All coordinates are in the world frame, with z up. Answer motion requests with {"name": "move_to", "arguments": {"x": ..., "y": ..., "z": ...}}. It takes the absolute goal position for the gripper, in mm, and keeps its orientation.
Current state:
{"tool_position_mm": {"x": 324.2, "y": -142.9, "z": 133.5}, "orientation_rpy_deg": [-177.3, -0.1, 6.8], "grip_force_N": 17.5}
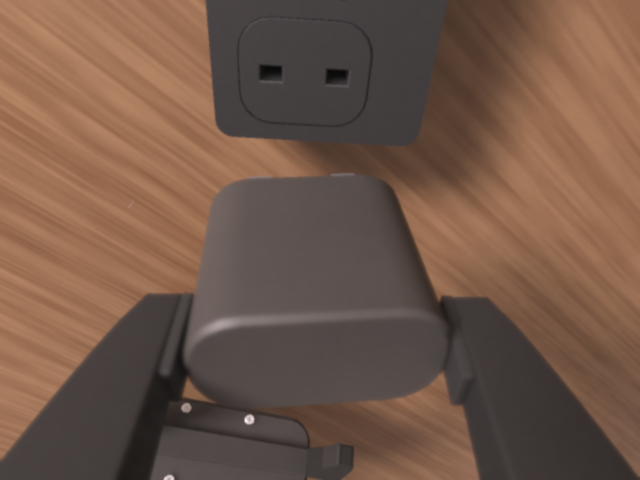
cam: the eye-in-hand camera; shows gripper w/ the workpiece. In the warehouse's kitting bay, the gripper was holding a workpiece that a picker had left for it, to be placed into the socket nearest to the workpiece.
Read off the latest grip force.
17.5 N
